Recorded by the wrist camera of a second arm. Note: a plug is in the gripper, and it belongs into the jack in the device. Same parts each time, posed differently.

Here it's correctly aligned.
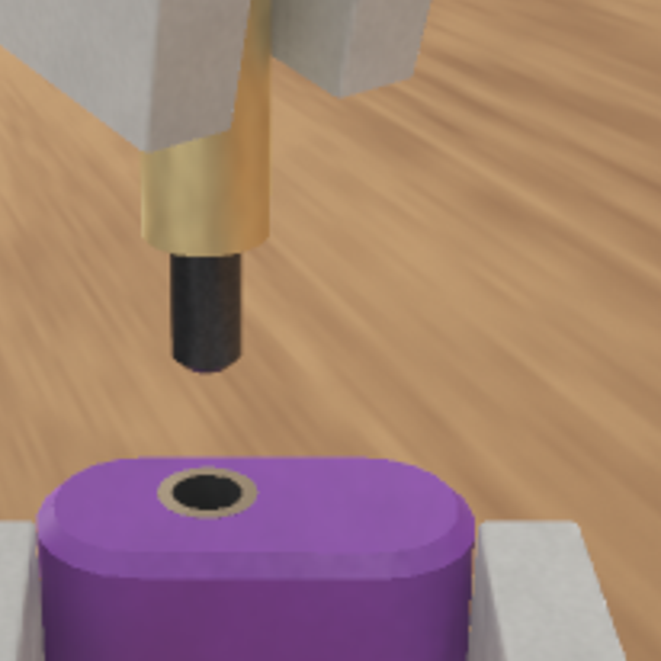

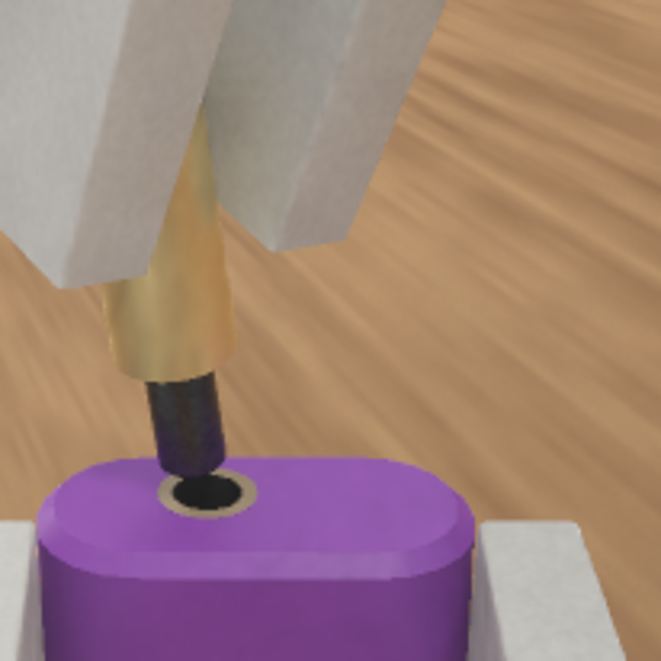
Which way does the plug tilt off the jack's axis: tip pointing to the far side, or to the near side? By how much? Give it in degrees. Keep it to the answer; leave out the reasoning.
far side, 5 deg
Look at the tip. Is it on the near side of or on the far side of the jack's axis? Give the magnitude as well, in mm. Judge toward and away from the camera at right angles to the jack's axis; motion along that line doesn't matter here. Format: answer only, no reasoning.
near side, 0.3 mm
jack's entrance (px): (207, 492)

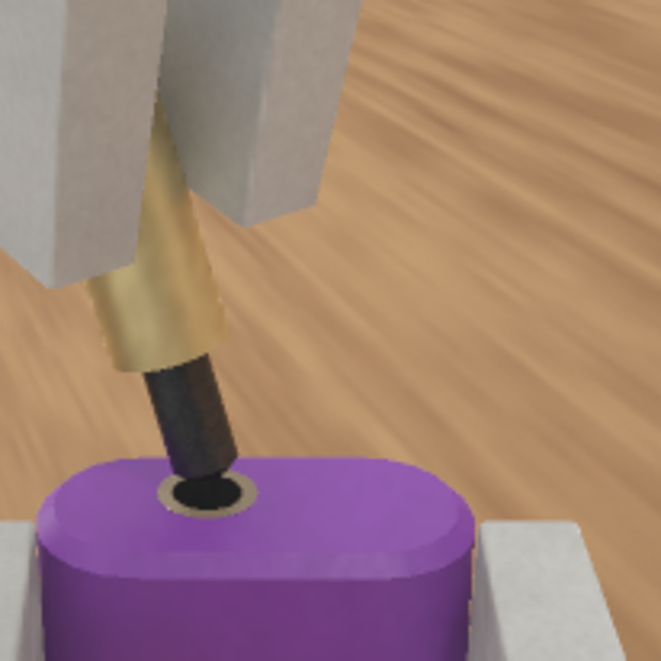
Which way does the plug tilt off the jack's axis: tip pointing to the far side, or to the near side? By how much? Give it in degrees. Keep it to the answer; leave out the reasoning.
near side, 6 deg
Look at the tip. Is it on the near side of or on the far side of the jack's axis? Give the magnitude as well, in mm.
far side, 0.1 mm
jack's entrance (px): (207, 492)

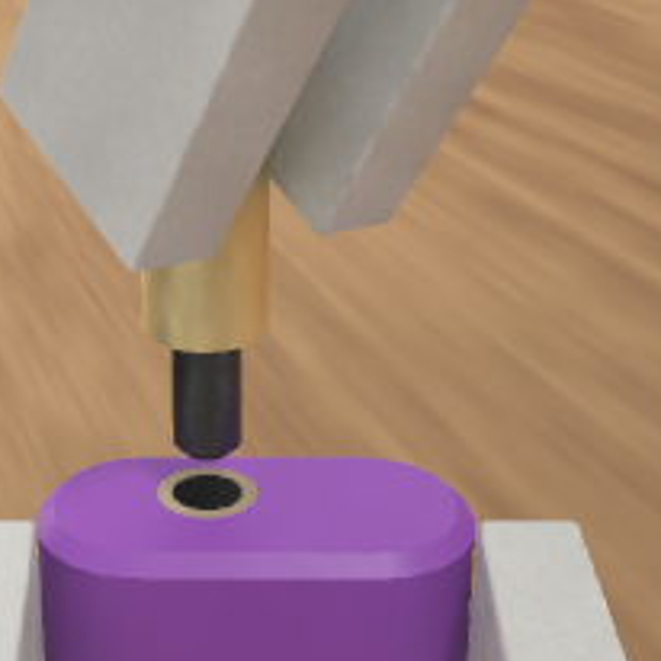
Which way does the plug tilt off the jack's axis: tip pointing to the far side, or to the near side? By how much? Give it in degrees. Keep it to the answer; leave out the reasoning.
far side, 1 deg
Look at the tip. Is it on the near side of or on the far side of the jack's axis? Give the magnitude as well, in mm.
0.0 mm
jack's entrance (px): (207, 492)

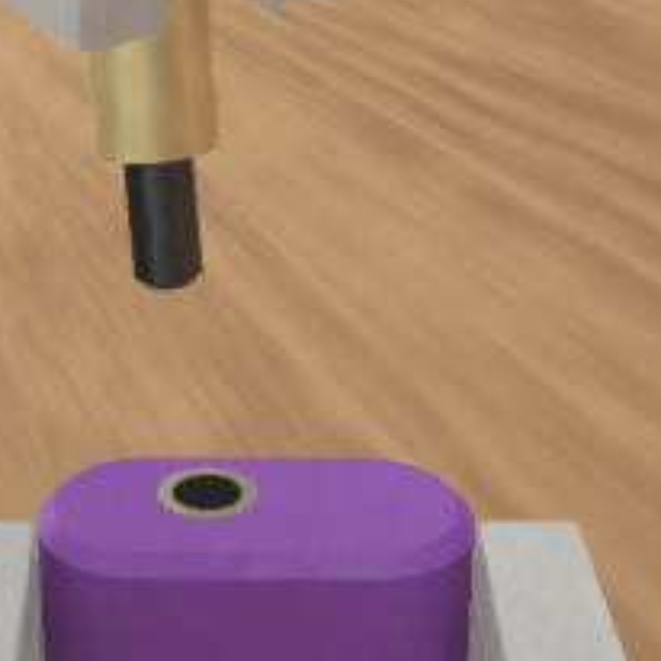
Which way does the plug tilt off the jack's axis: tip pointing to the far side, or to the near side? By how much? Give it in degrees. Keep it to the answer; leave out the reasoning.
near side, 5 deg
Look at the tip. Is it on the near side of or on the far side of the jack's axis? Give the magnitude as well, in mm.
far side, 3.8 mm
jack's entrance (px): (207, 492)

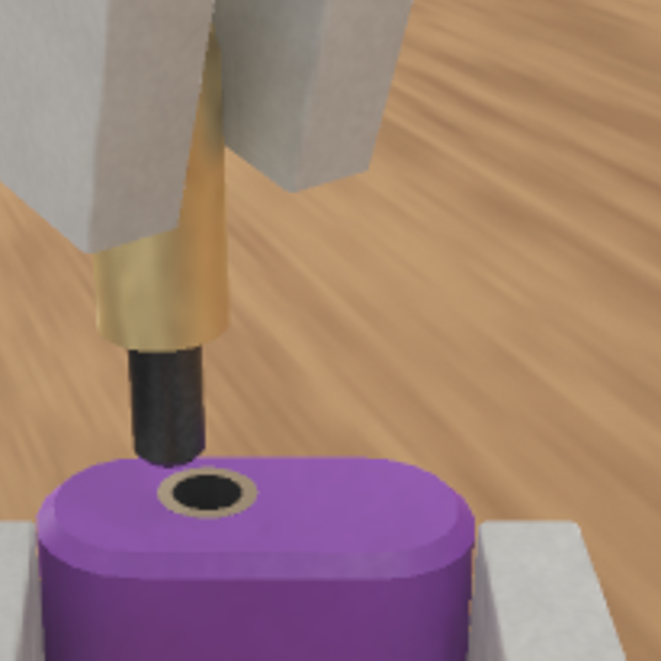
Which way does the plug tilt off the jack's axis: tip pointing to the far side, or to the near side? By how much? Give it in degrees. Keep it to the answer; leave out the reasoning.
0 deg
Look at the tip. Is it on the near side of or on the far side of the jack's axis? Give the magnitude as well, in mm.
near side, 7.5 mm
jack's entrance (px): (207, 492)

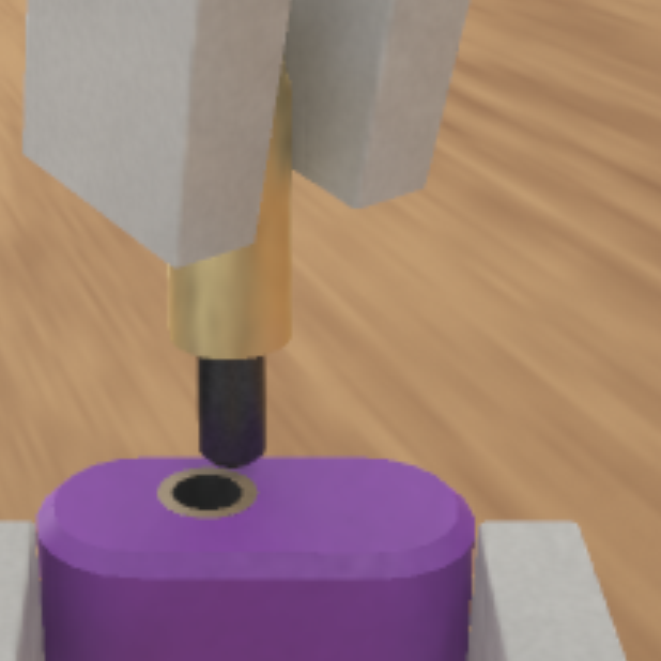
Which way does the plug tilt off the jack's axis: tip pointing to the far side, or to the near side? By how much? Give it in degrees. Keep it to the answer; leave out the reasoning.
near side, 1 deg
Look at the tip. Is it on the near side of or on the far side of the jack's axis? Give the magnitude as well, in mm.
far side, 3.3 mm
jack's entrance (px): (207, 492)
